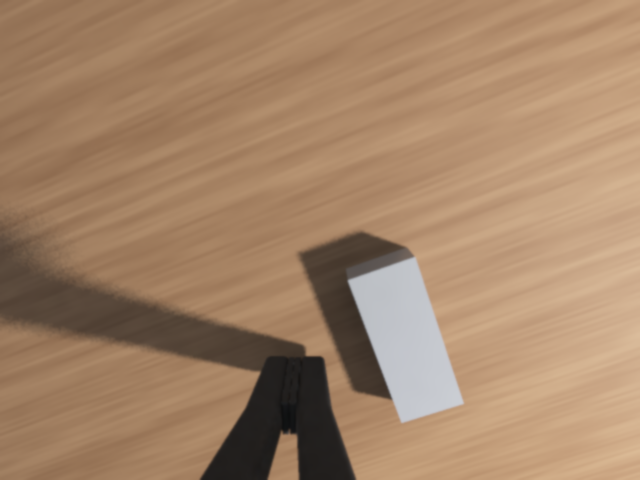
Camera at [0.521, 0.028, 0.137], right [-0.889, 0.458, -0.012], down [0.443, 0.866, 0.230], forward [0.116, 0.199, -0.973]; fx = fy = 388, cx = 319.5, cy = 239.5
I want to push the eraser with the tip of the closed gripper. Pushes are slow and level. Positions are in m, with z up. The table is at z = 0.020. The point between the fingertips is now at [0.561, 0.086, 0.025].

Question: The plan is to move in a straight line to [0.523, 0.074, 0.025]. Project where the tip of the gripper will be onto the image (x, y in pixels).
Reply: [387, 288]

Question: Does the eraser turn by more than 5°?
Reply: Yes
